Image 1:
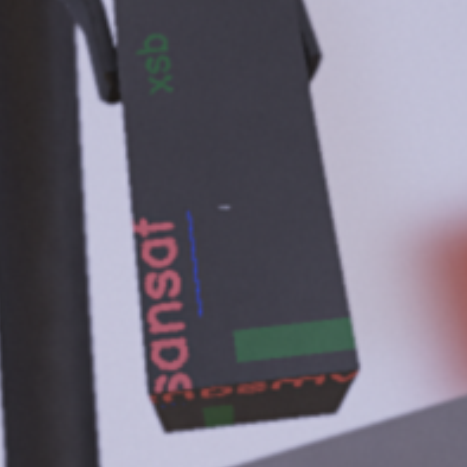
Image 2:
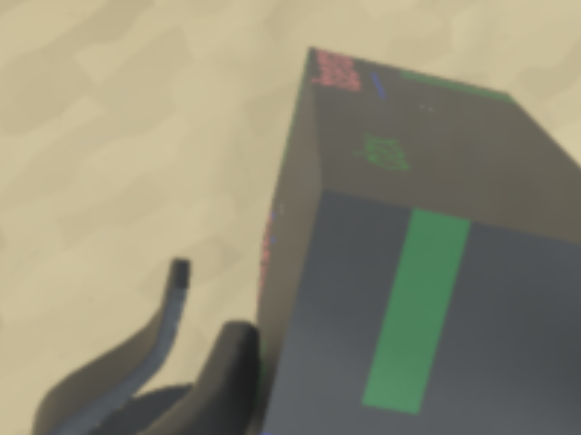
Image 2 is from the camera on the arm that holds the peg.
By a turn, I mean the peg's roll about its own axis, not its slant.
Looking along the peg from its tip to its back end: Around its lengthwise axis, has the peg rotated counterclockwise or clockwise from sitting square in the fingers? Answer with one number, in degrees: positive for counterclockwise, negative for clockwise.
15
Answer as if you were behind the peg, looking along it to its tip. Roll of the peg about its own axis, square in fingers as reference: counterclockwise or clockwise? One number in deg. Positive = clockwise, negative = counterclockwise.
15
